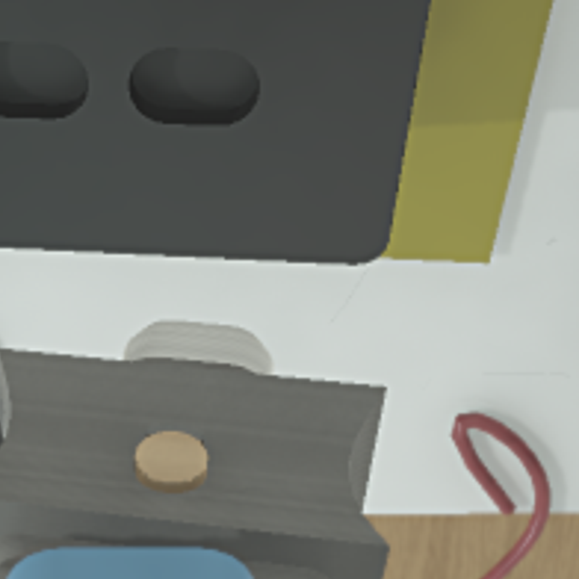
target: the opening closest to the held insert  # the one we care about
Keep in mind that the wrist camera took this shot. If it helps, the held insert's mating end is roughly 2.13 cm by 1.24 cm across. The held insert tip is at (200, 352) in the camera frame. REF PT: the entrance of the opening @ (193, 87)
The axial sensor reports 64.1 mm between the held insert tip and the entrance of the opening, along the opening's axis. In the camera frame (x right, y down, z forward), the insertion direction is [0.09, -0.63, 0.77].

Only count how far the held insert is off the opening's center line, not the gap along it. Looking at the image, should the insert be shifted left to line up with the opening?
Yes
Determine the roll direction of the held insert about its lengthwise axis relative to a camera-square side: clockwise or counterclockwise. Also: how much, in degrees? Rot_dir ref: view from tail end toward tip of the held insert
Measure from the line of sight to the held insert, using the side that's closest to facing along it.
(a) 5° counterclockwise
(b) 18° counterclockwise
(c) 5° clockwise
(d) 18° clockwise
a
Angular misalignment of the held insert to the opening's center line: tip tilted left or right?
right
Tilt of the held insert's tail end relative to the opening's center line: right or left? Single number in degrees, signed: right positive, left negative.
-4
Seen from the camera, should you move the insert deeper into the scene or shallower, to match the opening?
Shallower
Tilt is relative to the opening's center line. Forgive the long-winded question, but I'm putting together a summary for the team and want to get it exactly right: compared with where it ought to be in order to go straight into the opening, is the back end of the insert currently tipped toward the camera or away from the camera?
Away
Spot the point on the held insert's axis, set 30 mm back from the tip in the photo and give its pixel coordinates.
(173, 509)
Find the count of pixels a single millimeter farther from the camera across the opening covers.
5.2
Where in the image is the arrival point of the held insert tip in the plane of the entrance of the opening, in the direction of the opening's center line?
(213, 137)
